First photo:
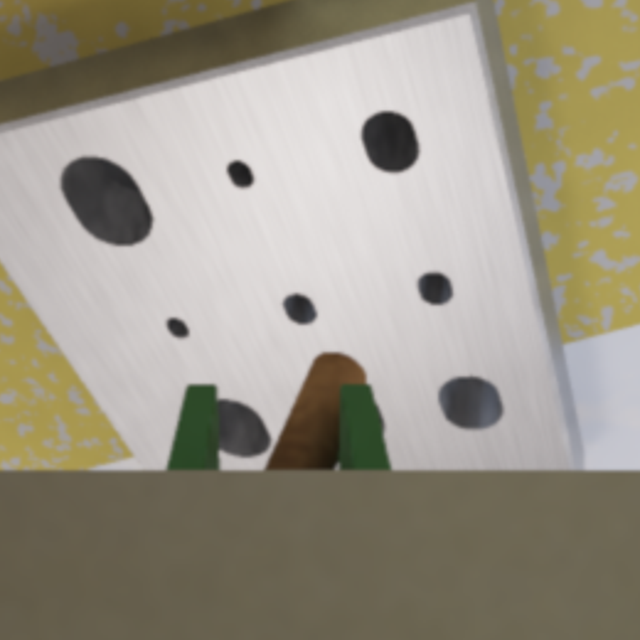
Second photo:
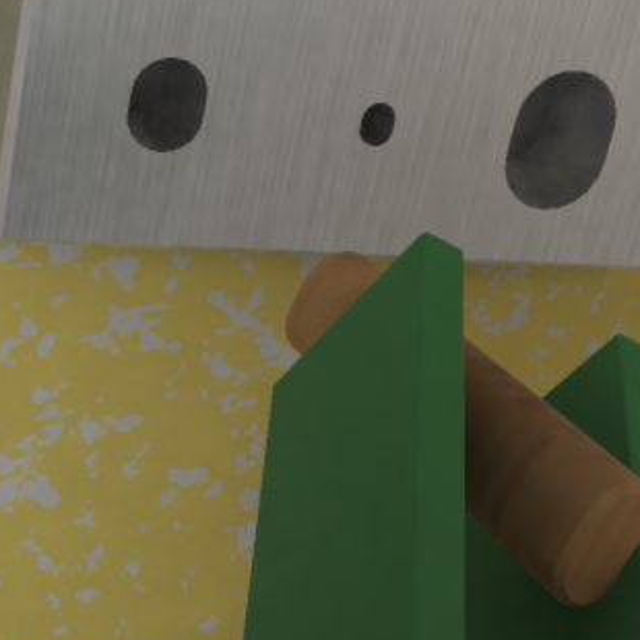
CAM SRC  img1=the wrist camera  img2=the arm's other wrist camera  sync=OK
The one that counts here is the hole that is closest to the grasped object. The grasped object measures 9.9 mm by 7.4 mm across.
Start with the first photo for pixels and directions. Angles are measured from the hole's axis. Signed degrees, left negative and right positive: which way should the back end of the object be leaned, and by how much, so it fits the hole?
+9°

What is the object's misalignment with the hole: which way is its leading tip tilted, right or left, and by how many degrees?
Right, 9 degrees

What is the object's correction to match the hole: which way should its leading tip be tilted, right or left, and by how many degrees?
Left, 9 degrees

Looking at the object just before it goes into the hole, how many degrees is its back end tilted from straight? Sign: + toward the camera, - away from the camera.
-5°

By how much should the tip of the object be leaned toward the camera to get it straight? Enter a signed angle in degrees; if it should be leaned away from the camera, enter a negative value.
-5°

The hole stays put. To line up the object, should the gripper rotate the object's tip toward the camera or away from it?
Rotate the tip 5° away from the camera.

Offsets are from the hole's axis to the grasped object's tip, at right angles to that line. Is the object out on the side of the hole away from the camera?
Yes

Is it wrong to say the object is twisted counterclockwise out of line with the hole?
Yes

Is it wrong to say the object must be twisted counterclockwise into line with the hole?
No
